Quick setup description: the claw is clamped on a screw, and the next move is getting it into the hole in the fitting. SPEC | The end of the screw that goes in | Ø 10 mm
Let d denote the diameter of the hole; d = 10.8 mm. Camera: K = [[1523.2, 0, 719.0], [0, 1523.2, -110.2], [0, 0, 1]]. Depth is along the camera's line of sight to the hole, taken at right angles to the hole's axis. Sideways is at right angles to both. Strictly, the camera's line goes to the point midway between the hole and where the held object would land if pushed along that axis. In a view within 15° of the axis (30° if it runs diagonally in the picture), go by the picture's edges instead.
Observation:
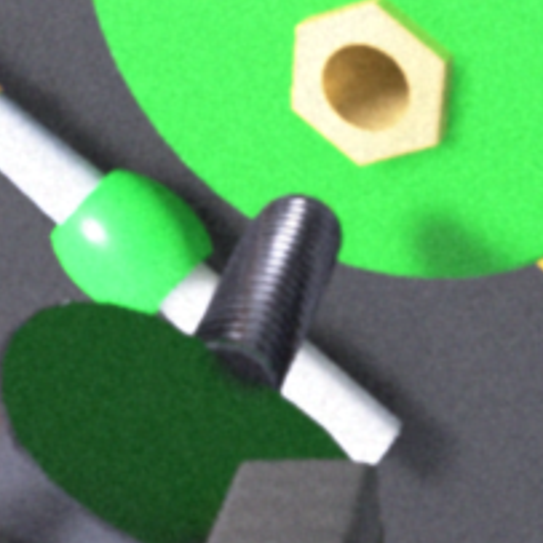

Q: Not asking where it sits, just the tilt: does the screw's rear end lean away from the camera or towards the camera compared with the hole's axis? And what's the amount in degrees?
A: 12.8° towards

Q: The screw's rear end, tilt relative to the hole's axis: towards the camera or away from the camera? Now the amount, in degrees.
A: 12.8° towards

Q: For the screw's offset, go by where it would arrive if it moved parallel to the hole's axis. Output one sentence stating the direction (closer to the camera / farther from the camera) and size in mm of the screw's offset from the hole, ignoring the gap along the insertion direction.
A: The screw is 10.3 mm farther from the camera.

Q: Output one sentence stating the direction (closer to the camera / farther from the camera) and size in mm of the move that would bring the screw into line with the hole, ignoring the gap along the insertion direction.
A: Move it 10.3 mm closer to the camera.
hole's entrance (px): (365, 87)
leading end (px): (298, 232)
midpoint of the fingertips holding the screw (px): (148, 501)
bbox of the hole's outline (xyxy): [320, 42, 410, 131]
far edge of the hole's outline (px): (337, 116)
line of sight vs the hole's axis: 35.8°
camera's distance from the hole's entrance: 17.5 cm
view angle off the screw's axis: 29.8°
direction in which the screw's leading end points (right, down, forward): [-0.04, -0.25, 0.97]
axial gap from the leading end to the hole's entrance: 12.2 mm
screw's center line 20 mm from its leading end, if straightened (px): (196, 339)
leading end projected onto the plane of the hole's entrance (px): (350, 178)
